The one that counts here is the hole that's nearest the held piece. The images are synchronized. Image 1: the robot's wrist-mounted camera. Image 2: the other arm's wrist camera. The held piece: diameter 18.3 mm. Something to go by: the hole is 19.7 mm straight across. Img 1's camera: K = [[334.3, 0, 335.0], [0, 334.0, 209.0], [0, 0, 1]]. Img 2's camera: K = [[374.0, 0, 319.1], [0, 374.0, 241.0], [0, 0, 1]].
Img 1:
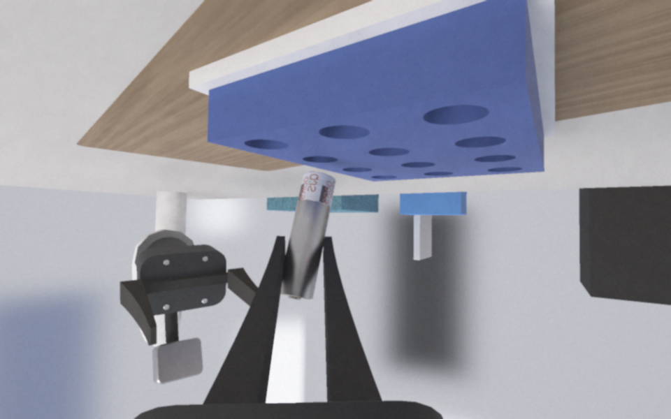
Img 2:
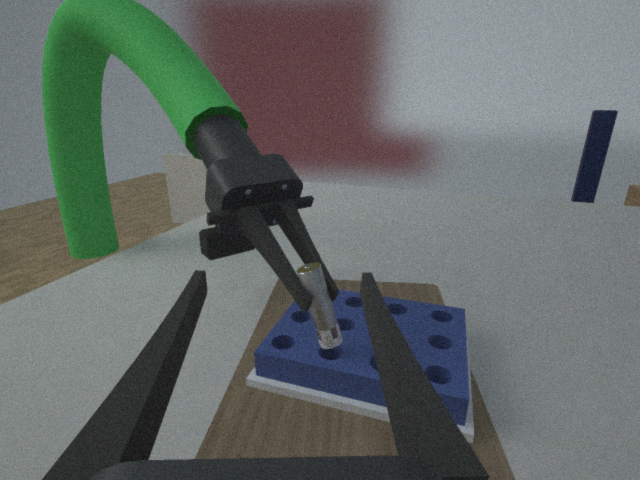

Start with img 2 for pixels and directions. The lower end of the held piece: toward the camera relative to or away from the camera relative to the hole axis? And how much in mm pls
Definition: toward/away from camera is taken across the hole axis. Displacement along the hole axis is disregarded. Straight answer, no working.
toward, 0.8 mm
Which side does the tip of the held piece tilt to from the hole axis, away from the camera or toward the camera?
toward
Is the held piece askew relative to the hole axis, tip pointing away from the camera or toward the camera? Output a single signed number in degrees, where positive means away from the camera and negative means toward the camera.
-4
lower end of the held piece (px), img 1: (319, 177)
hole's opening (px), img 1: (320, 159)
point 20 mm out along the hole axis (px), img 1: (319, 195)
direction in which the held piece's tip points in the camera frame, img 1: [0.18, -0.95, 0.25]
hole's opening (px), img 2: (330, 351)
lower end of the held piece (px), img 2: (331, 342)
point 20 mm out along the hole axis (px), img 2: (330, 330)
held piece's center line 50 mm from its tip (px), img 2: (313, 285)
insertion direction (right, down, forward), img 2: [0.00, 0.93, 0.36]
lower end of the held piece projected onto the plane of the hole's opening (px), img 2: (331, 352)
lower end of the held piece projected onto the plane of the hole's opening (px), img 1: (320, 159)
